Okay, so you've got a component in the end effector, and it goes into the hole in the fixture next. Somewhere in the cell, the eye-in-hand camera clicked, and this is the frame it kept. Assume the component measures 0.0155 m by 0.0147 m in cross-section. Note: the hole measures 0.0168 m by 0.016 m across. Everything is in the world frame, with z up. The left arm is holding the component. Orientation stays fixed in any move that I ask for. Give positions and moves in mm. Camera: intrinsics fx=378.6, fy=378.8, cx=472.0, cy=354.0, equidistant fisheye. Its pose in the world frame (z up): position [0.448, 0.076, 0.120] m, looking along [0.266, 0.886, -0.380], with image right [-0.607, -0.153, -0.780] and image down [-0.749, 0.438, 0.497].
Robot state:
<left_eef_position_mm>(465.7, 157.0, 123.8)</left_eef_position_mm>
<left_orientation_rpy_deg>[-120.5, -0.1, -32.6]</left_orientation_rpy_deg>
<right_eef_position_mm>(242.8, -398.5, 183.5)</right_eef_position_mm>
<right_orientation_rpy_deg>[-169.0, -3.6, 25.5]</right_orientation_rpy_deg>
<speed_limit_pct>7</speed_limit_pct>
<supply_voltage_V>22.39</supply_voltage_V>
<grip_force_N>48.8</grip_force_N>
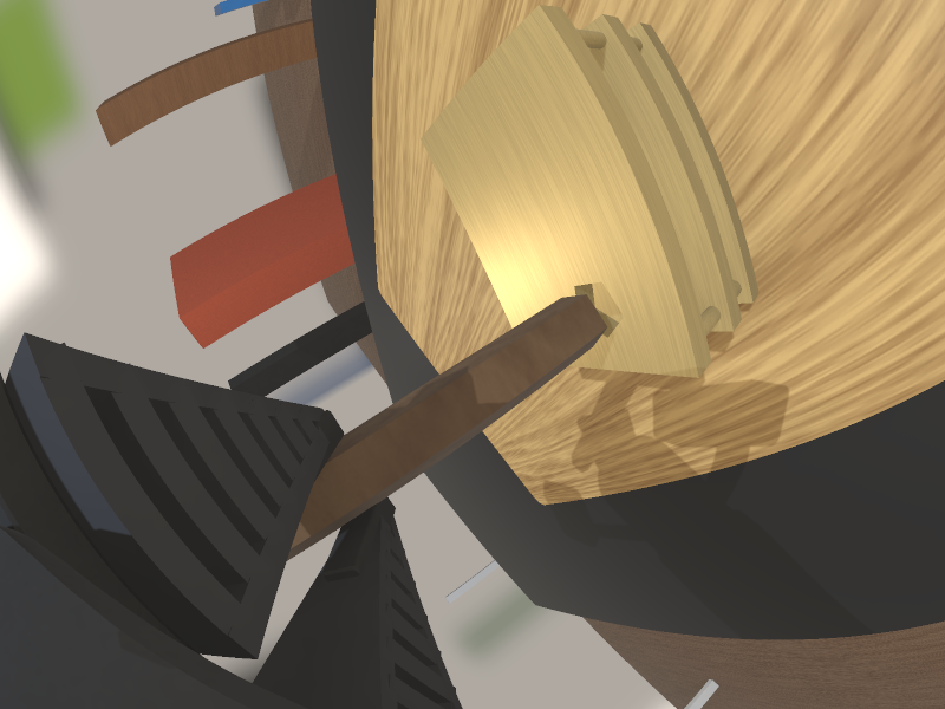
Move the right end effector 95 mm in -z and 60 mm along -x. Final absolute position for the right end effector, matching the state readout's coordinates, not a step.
(182.8, -398.5, 88.5)
